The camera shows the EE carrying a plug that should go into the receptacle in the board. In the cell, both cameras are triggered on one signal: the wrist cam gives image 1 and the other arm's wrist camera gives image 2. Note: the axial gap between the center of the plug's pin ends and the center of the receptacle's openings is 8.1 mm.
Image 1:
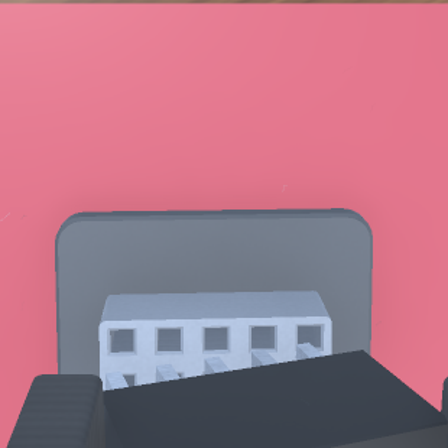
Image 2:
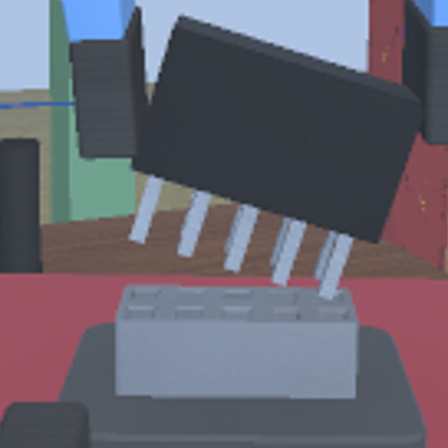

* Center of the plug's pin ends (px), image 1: [211, 388]
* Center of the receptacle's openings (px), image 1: [216, 362]
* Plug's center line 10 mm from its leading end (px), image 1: [232, 417]
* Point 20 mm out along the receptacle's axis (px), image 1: [221, 420]
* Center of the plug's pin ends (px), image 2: [231, 258]
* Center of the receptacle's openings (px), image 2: [237, 303]
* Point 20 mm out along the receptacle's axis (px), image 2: [239, 188]
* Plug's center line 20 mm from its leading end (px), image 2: [268, 147]
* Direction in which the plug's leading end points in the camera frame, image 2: [-0.30, 0.94, 0.15]
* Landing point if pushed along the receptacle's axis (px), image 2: [230, 304]
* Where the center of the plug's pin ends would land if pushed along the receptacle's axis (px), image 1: [210, 366]
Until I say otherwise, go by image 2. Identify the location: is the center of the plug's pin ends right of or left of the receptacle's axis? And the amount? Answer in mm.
Left, 1.1 mm
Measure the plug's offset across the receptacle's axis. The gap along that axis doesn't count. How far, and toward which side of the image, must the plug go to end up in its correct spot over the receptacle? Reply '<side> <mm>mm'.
right 1.1mm
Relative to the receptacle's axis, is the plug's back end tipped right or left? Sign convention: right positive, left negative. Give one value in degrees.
+17
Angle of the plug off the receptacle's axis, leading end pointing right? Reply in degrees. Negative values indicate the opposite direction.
-17
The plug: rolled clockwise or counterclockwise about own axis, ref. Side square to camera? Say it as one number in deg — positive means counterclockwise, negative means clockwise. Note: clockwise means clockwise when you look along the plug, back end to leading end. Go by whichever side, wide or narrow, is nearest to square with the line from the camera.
+6
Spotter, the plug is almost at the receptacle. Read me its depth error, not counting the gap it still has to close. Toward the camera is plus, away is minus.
+0.7 mm
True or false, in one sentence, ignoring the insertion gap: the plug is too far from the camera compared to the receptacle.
False, it is not too far from the camera.
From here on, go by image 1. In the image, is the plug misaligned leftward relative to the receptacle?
Yes
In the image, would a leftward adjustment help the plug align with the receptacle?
No
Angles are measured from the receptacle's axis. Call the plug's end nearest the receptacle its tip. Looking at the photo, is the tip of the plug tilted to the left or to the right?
To the left.
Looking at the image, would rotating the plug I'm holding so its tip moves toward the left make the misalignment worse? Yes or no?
Yes
